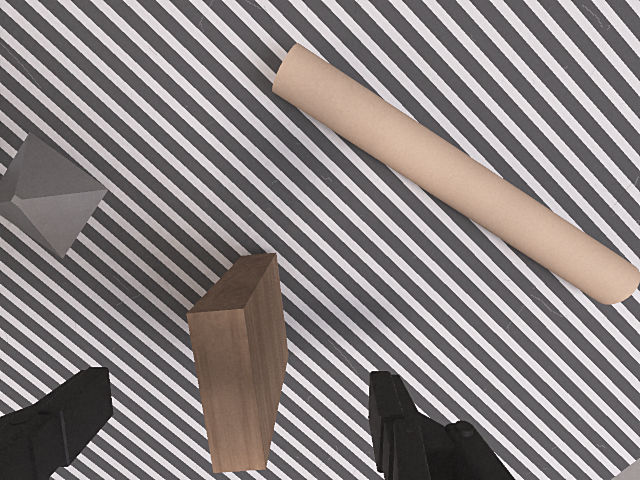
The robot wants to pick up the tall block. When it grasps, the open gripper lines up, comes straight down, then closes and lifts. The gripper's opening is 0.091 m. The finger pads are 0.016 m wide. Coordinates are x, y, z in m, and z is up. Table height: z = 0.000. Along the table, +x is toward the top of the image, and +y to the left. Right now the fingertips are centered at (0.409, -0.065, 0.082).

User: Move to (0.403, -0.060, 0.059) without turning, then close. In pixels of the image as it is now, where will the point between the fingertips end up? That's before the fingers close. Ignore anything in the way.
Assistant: (240, 372)

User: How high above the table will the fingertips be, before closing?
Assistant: 0.059 m

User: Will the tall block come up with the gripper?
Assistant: Yes

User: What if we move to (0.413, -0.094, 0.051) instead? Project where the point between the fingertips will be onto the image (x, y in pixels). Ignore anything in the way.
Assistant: (322, 341)
